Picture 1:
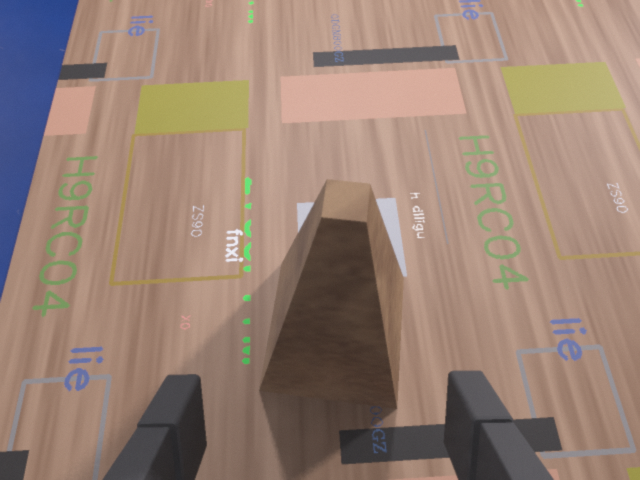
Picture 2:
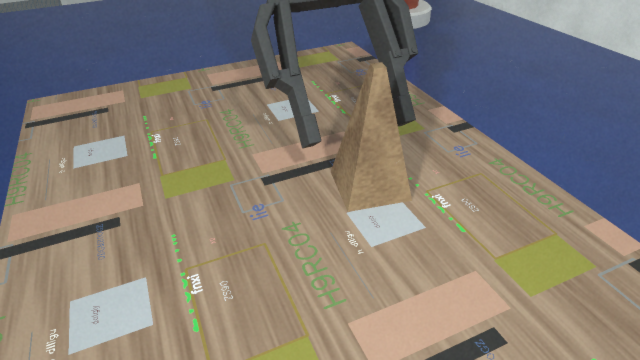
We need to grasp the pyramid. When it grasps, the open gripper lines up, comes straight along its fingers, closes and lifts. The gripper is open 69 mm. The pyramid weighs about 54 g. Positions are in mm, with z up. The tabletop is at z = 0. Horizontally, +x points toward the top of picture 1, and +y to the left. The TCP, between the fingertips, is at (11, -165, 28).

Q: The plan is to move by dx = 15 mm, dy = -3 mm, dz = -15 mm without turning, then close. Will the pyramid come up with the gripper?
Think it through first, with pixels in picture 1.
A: Open fingertips: (227, 368) and (436, 365)
Their height above the table: 13 mm
Way in: clear.
The fingers overlap it by 19 mm from their tips.
Width at the pads: 44 mm
Once gripped, the pads press on it about 15° from head-on.
Weight: about 54 g
Center of mass: (337, 309)
The pads can hold that.
Answer: Yes.
